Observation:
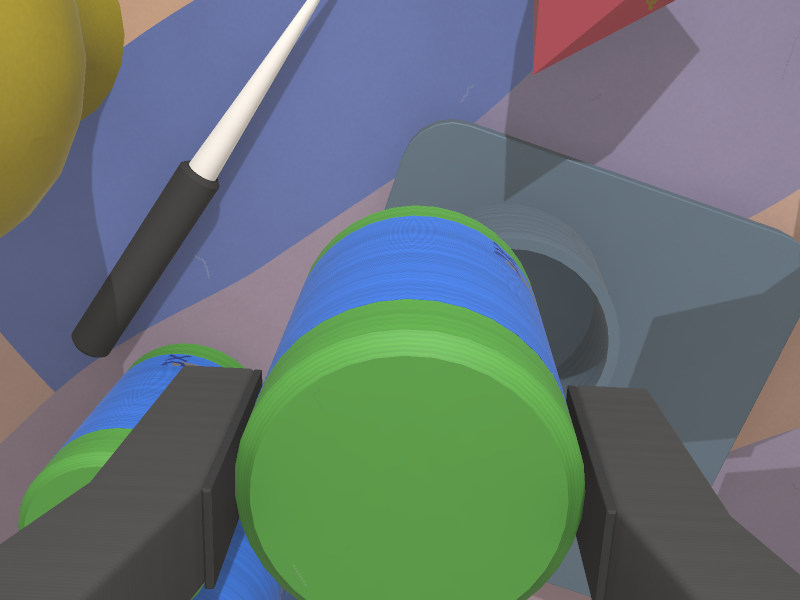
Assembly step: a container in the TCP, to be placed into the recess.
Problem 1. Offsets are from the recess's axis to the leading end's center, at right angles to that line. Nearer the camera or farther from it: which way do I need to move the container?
Farther from it.
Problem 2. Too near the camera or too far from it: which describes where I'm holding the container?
Too near the camera.
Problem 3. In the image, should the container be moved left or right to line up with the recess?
Right
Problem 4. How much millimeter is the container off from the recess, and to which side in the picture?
15.7 mm to the left
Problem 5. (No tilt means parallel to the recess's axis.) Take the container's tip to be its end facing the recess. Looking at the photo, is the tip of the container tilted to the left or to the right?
To the left.
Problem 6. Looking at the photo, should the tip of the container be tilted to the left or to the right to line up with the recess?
To the right.
